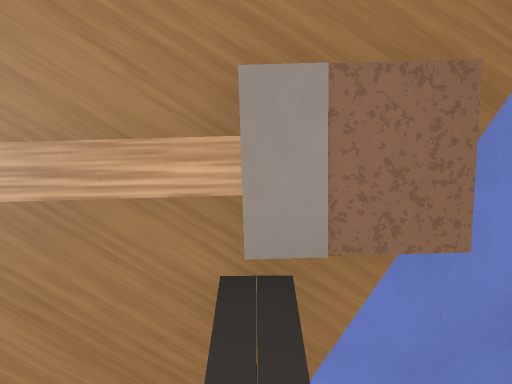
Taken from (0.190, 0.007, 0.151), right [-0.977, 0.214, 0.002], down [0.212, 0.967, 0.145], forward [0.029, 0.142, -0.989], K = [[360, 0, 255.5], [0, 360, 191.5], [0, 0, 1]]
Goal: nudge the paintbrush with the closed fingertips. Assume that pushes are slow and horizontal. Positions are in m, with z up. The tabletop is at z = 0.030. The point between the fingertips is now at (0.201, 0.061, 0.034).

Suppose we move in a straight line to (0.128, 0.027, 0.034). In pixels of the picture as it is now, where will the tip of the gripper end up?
(454, 158)

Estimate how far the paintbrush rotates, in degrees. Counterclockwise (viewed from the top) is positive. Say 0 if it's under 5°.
20
